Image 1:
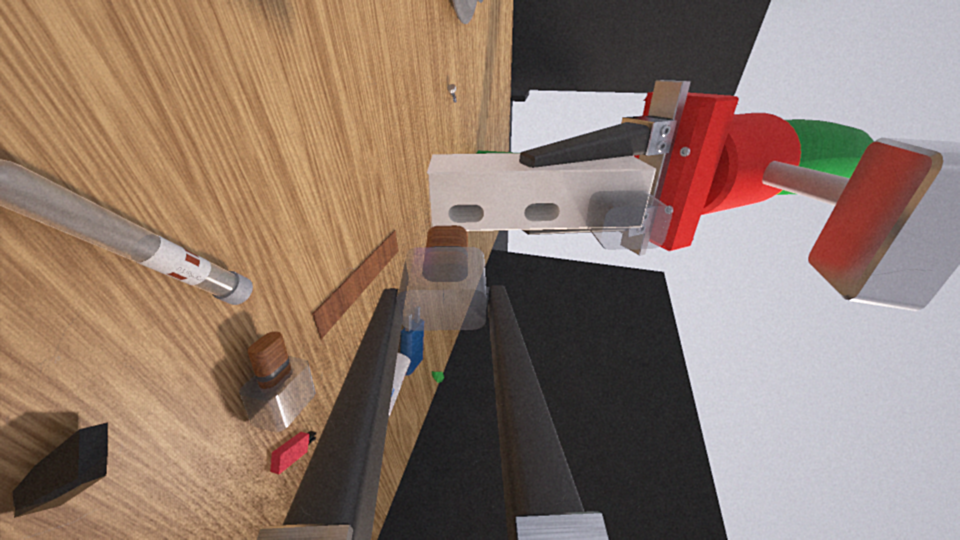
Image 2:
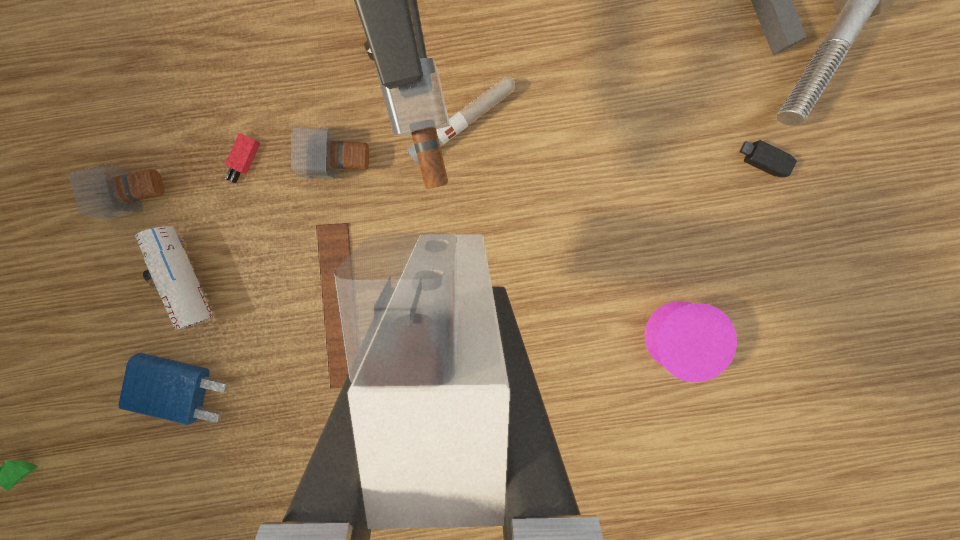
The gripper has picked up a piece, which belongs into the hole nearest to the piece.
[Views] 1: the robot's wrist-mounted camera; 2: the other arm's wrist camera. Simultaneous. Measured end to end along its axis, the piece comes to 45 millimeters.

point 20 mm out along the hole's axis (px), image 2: (434, 199)
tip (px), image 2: (437, 185)
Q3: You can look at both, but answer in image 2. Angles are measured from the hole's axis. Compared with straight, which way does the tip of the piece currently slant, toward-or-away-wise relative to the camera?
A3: Toward the camera
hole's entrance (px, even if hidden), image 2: (436, 245)
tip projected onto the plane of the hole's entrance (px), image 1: (449, 213)
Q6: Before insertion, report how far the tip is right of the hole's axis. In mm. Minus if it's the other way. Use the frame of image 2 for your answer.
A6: 1.2
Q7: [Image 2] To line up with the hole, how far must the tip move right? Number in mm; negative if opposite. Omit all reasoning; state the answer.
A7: -1.2
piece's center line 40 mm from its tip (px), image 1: (443, 300)
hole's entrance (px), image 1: (466, 213)
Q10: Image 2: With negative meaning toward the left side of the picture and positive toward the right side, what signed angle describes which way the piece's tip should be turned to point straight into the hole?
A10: -12.0°
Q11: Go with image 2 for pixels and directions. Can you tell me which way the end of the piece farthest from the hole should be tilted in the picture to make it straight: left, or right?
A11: Right
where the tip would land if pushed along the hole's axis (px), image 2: (439, 239)
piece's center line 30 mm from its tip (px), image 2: (419, 111)
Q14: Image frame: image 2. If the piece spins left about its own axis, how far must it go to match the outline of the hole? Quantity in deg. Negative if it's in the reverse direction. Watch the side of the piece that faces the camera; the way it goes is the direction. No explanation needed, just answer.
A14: -0.1
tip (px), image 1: (447, 233)
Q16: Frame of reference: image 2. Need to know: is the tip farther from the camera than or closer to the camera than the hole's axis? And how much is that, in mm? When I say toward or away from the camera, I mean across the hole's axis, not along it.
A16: farther, 8.4 mm
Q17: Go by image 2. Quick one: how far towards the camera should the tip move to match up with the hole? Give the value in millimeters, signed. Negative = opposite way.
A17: 8.4
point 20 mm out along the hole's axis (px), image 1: (466, 229)
